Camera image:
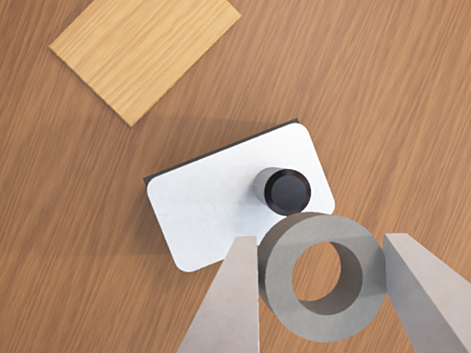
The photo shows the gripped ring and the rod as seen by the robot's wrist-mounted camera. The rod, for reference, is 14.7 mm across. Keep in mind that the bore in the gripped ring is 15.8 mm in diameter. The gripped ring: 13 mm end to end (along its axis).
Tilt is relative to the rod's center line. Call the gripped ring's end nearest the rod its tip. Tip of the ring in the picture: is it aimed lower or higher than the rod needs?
lower

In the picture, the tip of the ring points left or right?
left

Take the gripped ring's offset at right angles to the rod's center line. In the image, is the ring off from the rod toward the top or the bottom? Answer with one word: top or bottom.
bottom

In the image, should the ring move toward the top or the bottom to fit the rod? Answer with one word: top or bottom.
top

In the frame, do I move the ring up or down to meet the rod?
up
